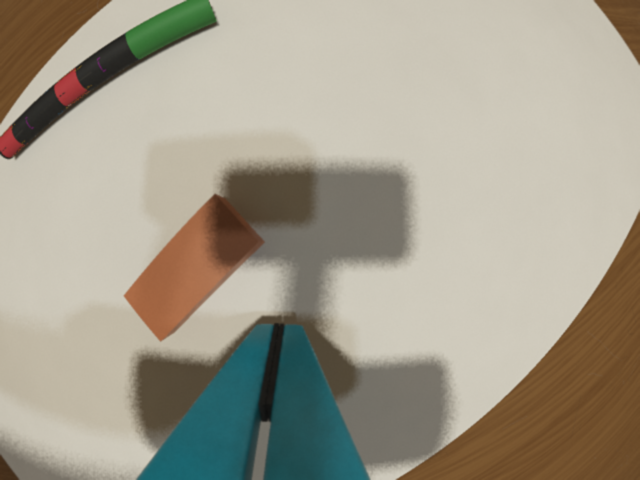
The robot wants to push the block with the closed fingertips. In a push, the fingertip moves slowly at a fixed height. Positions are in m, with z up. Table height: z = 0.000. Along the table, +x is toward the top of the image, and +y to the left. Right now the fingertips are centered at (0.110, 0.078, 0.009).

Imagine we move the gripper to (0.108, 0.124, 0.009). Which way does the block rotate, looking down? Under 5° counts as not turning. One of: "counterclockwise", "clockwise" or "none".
clockwise

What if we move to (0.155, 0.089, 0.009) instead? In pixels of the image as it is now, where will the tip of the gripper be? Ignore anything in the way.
(245, 200)

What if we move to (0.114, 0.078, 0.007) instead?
(280, 320)
